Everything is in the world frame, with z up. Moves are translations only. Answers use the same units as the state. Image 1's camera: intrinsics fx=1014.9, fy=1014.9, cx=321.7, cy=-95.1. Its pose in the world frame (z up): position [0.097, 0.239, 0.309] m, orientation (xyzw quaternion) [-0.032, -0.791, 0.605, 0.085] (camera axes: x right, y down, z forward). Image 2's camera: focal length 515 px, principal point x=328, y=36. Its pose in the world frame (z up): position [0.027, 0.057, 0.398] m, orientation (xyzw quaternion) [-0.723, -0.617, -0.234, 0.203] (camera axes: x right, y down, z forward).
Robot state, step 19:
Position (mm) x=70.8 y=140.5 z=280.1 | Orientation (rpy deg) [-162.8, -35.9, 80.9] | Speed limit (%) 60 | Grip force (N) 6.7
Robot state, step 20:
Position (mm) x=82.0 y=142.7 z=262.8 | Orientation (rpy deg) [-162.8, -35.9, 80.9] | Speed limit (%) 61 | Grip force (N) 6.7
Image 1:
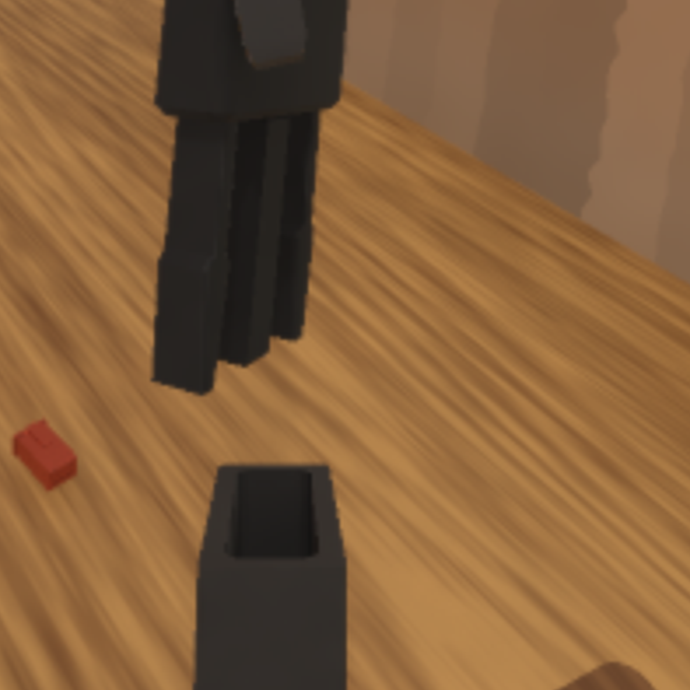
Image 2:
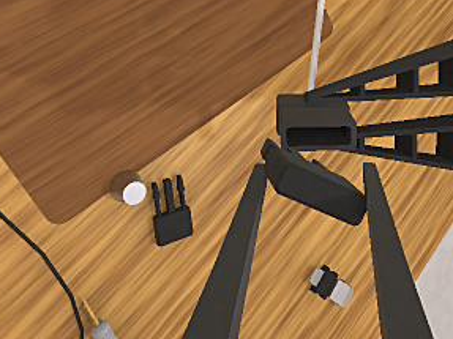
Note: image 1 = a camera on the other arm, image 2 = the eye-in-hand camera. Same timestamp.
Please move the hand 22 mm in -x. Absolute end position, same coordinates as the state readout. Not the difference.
x=60.0 y=142.7 z=262.8

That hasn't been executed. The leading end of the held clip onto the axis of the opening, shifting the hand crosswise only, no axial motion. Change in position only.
x=-2.8 y=10.6 z=6.2
